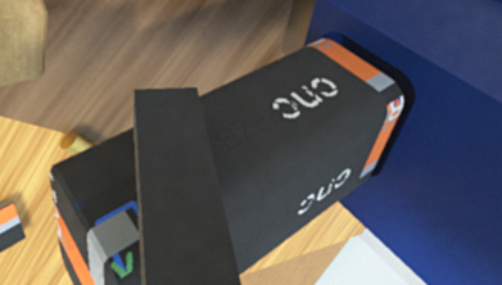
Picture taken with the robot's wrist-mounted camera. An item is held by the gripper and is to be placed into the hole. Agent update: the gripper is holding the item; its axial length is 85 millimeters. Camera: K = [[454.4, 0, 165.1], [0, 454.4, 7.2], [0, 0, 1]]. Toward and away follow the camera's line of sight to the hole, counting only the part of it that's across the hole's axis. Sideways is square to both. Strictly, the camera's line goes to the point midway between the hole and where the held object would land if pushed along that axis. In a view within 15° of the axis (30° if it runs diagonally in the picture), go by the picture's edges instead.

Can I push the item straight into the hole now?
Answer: Yes. It's lined up and straight, so guide it straight in.
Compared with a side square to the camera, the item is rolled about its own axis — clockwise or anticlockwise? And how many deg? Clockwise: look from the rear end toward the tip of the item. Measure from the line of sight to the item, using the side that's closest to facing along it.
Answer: 26 degrees anticlockwise
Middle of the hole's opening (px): (350, 104)
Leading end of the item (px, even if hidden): (343, 109)
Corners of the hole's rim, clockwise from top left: (325, 23), (423, 84), (374, 185), (296, 119)
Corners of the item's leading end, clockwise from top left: (322, 34), (407, 90), (364, 182), (295, 123)
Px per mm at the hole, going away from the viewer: 2.4
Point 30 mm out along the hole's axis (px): (279, 147)
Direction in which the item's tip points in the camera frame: [0.83, -0.27, 0.49]
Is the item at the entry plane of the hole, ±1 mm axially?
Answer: No
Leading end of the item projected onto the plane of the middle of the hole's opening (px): (350, 105)
